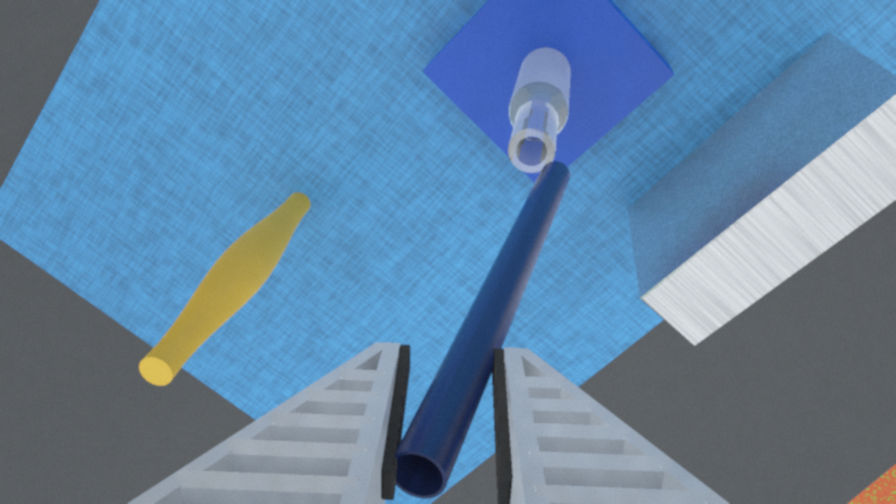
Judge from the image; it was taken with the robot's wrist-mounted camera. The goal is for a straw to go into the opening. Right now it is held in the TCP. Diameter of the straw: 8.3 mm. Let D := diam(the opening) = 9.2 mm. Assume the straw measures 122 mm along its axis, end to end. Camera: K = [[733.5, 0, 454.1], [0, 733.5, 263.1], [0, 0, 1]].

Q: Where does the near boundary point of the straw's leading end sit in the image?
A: [557, 161]

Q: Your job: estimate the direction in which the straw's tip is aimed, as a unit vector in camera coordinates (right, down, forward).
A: [0.27, -0.44, 0.86]

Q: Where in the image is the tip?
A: [555, 175]

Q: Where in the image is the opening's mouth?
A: [531, 151]

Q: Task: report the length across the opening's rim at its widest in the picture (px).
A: 31 px

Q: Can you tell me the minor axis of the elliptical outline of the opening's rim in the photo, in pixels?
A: 29 px

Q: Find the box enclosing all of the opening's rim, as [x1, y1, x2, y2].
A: [516, 136, 547, 166]

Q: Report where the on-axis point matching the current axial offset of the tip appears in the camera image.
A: [528, 169]

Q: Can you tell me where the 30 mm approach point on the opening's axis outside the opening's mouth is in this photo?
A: [524, 189]

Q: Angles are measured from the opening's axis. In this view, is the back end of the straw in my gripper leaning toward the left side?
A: Yes

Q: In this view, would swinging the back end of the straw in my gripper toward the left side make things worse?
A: Yes

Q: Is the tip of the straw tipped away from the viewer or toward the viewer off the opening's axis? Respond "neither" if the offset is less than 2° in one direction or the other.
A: neither

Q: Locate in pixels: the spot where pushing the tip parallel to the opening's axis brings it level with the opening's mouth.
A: [557, 157]

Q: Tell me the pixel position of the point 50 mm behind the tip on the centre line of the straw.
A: [520, 251]

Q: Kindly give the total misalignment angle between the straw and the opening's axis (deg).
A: 7.2°
